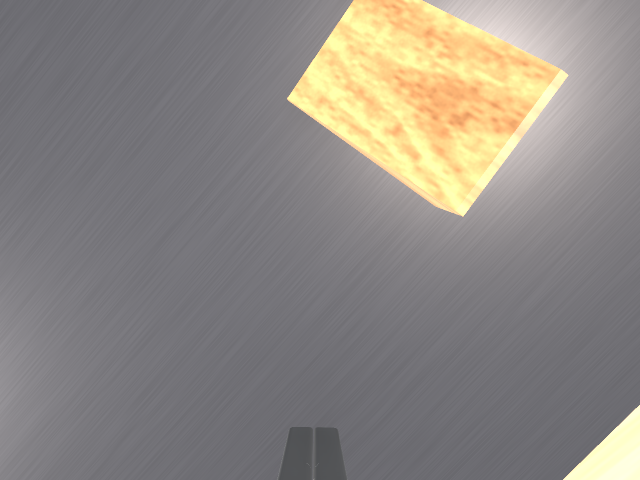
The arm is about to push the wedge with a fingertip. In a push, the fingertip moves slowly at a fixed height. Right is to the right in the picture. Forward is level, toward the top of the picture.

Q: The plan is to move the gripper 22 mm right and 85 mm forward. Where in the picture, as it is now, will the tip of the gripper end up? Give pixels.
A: (404, 100)

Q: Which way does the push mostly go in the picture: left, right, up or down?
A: up

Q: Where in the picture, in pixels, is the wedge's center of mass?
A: (431, 107)

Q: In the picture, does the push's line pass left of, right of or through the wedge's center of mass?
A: Left of it

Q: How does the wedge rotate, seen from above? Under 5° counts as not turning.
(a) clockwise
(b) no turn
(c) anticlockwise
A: a

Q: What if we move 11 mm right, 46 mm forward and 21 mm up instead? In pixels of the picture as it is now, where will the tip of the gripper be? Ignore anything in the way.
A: (363, 281)

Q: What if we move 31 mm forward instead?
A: (313, 320)

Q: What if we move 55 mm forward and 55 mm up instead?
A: (308, 270)
